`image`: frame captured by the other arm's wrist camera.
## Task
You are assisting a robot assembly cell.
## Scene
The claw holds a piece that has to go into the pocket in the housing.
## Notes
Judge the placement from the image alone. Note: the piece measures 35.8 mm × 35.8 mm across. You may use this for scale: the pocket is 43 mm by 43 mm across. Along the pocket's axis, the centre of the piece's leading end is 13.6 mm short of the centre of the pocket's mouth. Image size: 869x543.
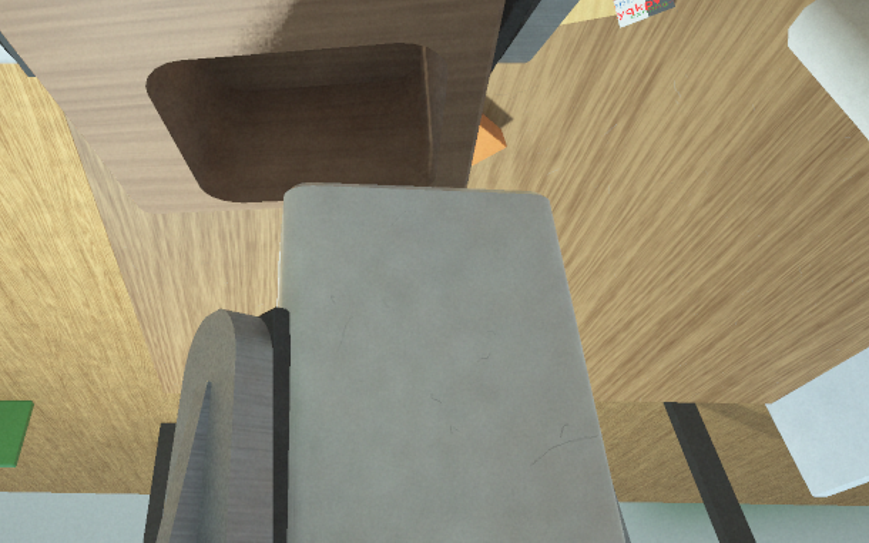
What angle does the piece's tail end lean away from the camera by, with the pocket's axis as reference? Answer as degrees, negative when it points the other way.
3

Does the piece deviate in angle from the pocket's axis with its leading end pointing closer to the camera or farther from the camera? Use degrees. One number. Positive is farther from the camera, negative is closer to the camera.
-3

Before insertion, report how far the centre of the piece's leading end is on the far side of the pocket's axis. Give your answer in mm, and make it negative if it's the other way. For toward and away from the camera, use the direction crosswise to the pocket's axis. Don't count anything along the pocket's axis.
7.0

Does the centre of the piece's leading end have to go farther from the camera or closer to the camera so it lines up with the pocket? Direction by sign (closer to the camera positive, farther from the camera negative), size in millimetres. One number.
7.0

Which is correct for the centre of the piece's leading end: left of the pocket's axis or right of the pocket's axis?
right

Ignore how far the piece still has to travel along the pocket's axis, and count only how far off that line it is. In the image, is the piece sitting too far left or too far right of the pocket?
Right

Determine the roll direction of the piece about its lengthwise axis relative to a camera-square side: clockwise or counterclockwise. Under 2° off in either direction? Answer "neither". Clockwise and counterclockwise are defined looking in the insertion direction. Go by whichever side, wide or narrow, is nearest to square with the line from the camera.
clockwise

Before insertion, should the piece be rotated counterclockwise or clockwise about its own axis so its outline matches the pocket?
counterclockwise

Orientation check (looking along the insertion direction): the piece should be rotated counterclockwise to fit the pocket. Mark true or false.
True

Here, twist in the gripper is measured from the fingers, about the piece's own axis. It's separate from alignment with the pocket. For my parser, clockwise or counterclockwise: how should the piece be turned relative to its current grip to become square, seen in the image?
clockwise
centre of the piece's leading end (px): x=395, y=233
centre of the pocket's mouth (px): x=305, y=138
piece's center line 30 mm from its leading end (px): x=412, y=454
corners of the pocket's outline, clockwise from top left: x=130, y=64, x=452, y=38, x=434, y=193, x=209, y=204
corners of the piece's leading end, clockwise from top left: x=291, y=181, x=548, y=191, x=471, y=271, x=283, y=264
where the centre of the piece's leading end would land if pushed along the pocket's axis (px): x=389, y=158
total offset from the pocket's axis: 15.3 mm
